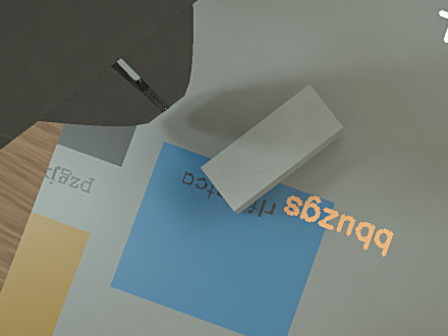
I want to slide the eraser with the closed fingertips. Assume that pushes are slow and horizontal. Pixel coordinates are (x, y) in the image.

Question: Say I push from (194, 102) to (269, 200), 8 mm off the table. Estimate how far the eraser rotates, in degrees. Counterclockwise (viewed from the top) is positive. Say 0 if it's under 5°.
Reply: 43
